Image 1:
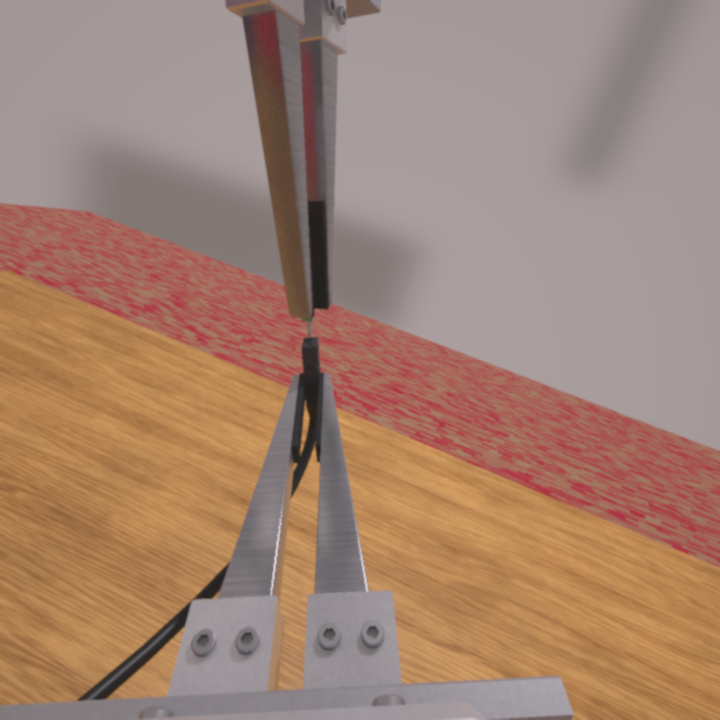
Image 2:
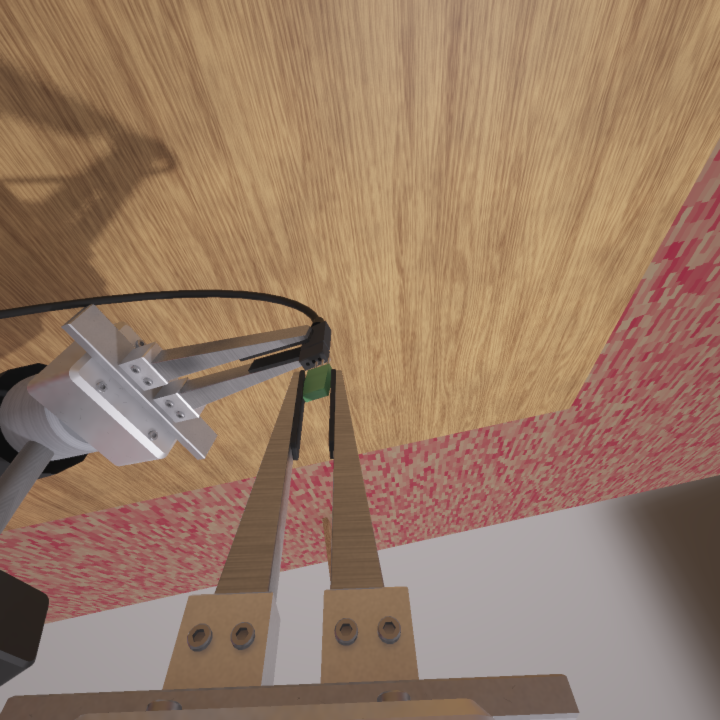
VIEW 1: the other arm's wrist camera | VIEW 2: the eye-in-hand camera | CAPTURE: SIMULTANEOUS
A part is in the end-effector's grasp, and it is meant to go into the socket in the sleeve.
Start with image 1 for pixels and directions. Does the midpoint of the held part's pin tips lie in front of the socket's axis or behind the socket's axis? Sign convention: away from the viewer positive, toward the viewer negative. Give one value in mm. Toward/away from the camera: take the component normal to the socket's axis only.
+4.1
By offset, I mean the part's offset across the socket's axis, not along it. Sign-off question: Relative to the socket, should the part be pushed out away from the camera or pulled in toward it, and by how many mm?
In toward the camera, 4.1 mm
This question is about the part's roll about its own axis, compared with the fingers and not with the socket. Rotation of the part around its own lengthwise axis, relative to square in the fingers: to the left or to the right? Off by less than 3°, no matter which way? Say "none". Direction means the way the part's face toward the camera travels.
right
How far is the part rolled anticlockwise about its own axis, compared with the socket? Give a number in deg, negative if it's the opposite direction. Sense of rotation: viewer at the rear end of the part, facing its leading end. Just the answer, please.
-2
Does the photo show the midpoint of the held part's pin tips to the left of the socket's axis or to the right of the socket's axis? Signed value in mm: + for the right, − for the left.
+0.3
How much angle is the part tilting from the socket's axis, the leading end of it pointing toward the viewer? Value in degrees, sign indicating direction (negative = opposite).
-4
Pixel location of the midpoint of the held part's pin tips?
(310, 333)
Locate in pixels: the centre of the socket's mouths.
(309, 341)
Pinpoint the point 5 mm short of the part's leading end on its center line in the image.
(308, 319)
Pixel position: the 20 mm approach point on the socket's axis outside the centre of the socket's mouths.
(305, 283)
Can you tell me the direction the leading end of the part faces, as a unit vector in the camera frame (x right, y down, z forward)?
[0.06, 0.89, 0.45]
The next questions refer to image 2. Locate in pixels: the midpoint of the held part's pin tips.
(323, 360)
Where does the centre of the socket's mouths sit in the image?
(313, 361)
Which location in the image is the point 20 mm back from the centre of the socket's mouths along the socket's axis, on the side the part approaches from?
(309, 396)
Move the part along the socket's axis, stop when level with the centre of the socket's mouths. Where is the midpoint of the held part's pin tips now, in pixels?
(323, 357)
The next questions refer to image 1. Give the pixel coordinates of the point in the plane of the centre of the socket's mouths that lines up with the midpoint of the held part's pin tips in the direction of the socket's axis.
(310, 337)
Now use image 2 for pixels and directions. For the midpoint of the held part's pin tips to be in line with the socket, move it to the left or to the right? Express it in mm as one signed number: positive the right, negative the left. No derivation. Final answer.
-3.4
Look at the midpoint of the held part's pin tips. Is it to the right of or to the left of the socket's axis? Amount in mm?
3.4 mm right
